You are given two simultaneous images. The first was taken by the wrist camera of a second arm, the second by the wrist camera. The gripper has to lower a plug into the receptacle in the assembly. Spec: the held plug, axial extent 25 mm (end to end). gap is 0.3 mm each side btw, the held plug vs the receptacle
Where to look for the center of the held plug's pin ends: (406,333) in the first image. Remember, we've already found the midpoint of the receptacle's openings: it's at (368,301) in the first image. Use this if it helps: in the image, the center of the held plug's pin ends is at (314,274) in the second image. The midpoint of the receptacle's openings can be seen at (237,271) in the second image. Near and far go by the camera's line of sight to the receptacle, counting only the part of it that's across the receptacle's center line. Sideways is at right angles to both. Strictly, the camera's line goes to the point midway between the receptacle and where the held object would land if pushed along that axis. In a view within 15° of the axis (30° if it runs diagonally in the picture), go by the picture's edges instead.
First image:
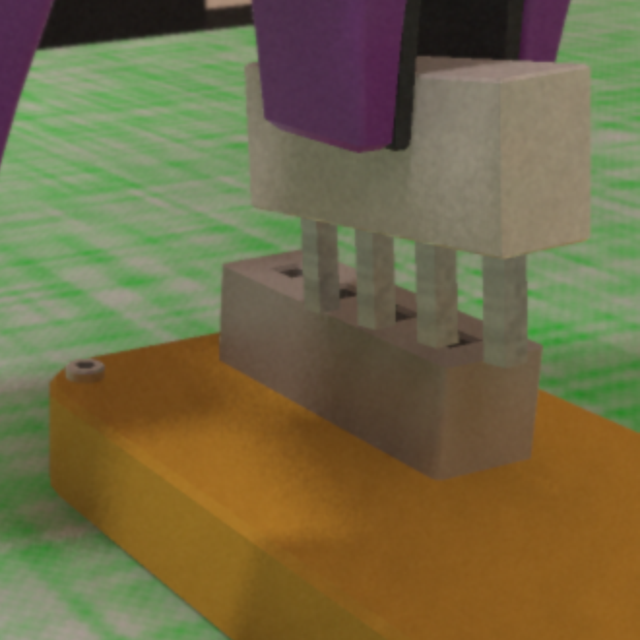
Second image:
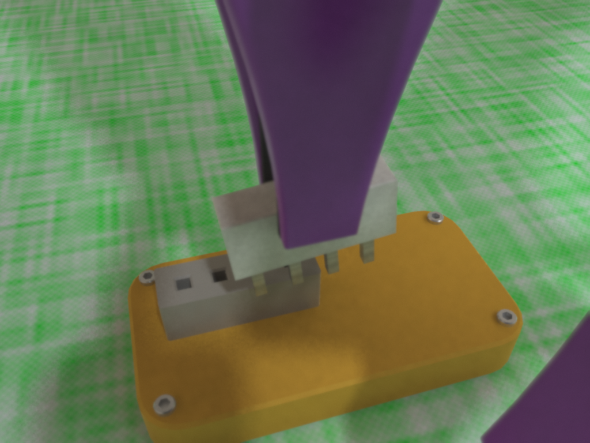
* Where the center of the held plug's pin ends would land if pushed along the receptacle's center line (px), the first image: (404,364)
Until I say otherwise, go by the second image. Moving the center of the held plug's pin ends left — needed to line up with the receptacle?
Yes
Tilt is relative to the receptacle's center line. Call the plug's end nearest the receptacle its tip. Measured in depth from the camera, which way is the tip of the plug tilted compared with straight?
Away from the camera
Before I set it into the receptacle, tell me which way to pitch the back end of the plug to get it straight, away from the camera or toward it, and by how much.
Away from the camera by 3°
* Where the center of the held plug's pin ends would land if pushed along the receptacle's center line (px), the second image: (314,283)
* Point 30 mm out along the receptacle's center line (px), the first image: (387,10)
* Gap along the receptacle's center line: 3 mm
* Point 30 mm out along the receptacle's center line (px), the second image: (225,161)
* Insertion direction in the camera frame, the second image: [0.00, 0.74, 0.67]
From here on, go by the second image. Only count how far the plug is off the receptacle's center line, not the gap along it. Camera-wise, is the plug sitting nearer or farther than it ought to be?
nearer
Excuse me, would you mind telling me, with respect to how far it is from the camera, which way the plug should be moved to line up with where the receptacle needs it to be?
Farther from the camera
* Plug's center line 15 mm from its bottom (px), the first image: (402,173)
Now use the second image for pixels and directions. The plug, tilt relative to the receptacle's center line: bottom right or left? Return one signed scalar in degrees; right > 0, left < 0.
6
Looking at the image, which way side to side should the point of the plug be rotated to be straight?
Left
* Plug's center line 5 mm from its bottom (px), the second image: (312,259)
